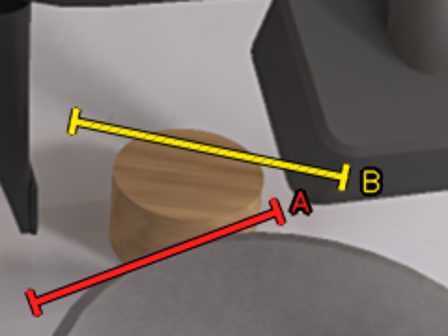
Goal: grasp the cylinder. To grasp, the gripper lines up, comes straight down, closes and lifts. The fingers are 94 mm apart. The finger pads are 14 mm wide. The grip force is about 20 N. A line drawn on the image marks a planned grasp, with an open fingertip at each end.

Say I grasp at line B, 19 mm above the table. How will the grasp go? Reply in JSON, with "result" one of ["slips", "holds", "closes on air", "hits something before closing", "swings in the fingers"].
{"result": "slips"}
